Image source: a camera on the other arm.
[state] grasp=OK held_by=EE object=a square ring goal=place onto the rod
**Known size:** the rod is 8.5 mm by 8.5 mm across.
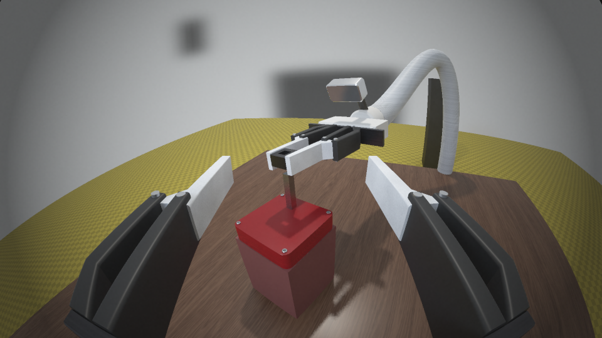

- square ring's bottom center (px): x=286, y=164
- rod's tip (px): x=288, y=173
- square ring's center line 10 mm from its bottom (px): x=285, y=155
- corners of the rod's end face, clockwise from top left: x=282, y=173, x=287, y=170, x=293, y=172, x=288, y=175
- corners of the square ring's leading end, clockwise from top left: x=271, y=166, x=286, y=159, x=301, y=162, x=286, y=170
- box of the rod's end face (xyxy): [282, 170, 293, 175]
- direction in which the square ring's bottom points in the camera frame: [0.12, 0.91, 0.41]
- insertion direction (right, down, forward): [0.07, 0.90, 0.42]
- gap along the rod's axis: 11.1 mm
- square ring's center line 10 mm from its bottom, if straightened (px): x=285, y=155
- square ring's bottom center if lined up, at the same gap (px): x=287, y=163
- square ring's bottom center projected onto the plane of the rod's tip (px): x=287, y=173
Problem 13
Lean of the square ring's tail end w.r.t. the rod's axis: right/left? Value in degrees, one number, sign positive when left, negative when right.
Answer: 2
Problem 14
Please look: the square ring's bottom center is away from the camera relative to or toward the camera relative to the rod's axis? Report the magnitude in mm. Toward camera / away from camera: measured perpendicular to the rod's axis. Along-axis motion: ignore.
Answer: Hard to tell from this view: probably between 6.0 mm toward and 5.0 mm away. I'd look again from closer, or from another side.
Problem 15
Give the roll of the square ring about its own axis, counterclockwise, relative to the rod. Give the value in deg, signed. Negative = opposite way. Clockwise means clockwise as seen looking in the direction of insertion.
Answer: -3
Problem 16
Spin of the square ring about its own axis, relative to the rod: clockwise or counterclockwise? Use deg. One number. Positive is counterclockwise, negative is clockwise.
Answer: -3
